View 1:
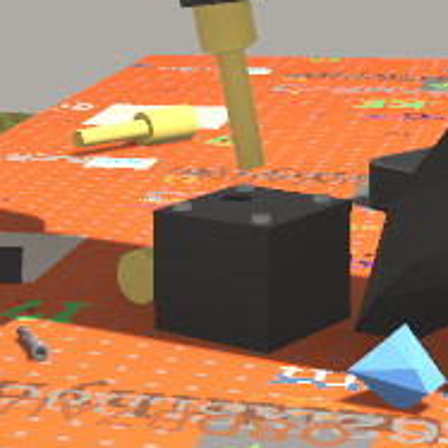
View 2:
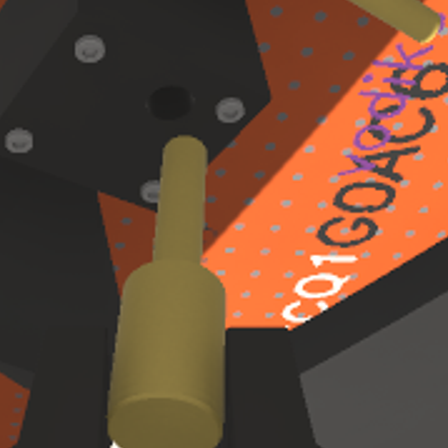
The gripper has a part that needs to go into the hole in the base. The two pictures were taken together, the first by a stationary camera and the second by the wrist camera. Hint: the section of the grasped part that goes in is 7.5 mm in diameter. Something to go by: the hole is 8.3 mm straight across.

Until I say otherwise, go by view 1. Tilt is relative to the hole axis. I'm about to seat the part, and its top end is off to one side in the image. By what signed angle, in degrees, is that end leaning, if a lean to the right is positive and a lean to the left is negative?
-9.6°

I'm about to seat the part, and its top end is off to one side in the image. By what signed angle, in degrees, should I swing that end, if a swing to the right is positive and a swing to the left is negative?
9.6°

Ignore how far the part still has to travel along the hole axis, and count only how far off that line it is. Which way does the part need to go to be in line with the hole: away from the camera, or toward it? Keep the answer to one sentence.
It needs to go toward the camera.

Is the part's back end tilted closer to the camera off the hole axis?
yes

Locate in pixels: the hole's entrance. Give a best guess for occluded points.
(236, 198)

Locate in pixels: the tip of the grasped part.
(251, 164)

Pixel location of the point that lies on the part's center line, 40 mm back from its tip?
(225, 23)

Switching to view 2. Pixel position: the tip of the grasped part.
(185, 153)

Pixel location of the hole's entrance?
(170, 103)

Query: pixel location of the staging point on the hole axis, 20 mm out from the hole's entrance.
(183, 188)

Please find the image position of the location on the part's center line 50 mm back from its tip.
(168, 377)

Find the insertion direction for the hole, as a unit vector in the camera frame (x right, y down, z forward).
[-0.10, -0.72, 0.69]

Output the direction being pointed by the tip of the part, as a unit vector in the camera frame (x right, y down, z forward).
[0.06, -0.60, 0.80]

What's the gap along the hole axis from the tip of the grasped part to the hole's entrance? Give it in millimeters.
8.8 mm

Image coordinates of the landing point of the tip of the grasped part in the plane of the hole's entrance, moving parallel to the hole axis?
(179, 118)

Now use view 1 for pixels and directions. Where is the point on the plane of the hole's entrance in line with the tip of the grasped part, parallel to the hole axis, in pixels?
(251, 196)

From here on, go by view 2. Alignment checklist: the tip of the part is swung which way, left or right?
right

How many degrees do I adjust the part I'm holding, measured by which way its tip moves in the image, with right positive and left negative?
-8.1°
